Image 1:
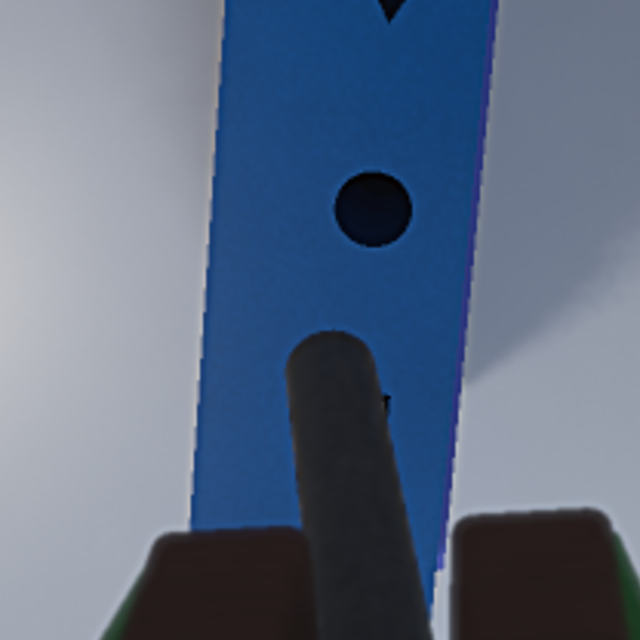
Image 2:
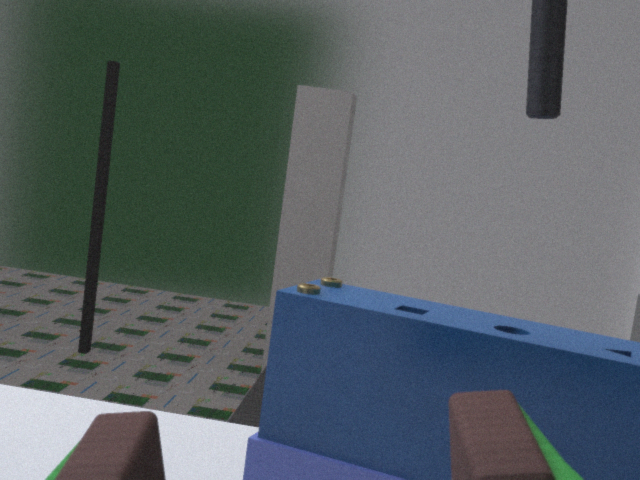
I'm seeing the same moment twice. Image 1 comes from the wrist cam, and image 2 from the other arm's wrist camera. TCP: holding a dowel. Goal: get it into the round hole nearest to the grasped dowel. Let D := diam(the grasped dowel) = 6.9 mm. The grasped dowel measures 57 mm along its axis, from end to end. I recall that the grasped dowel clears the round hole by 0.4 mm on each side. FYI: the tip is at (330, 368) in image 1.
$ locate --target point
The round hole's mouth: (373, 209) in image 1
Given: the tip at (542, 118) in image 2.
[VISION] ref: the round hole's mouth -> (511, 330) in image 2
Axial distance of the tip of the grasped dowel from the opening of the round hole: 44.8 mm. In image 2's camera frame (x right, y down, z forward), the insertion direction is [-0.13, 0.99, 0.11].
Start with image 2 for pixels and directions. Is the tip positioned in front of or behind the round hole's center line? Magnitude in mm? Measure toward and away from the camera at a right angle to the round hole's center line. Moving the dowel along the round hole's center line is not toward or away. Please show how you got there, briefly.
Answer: Image 2: tip at (542, 118), round hole at (511, 330)
Image 1: tip at (330, 368), round hole at (373, 209)
Let g be the gap along the axis, d the offset away from image 2's camera, and s the offset to the right in image 2
s ≈ -0.7 mm
In image 2 it looks 44.2 mm out along the axis: 0.98 g + 0.18 d = 44.2
In image 1 it looks -0.9 mm across the axis (right is positive): -0.97 d - 0.23 s = -0.9
Solving: g = 44.9 mm, d = 1.1 mm
Answer: behind, 1.1 mm

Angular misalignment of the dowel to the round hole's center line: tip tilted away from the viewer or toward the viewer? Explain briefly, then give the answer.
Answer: Tip at (542, 118)
20 mm back along its center line: (548, 17)
If it were straight, that would be at (558, 19)
The difference has a component of 2.5 px toward the viewer
At about 0.94 px/mm, that's 2.5 / 0.94 = 2.7 mm
Its back end leans asin(2.7 / 20) = 8° that way, so its tip points away from the viewer
Answer: away

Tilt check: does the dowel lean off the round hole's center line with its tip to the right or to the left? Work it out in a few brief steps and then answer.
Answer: Tip at (542, 118)
20 mm back along its center line: (548, 17)
If it were straight, that would be at (558, 19)
The difference has a component of 10.1 px to the left
At about 5.09 px/mm, that's 10.1 / 5.09 = 2.0 mm
Its back end leans asin(2.0 / 20) = 6° that way, so its tip points to the right
Answer: right
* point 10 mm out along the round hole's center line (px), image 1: (367, 236)
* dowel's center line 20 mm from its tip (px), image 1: (350, 493)
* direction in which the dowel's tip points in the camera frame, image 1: [-0.11, -0.30, 0.95]
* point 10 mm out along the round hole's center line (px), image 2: (519, 284)
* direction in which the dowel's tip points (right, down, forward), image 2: [0.00, 0.98, 0.21]
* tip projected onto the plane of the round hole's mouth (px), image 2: (508, 328)
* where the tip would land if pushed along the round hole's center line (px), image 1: (362, 217)
